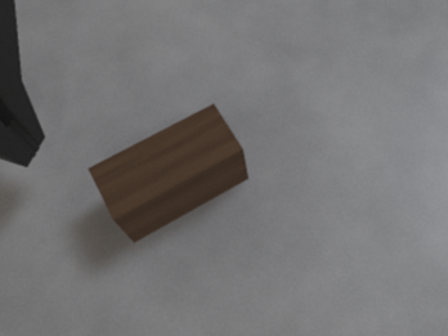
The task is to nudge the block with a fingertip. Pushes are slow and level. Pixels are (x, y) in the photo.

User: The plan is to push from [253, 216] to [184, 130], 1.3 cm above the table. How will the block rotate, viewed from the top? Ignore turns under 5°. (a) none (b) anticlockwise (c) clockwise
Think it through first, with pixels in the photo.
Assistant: In the photo, it goes mostly up.
The center of mass is at [173, 173].
The push's line passes right of the center of mass.
Pushing up, right of the center of mass, turns it counterclockwise.
Answer: b
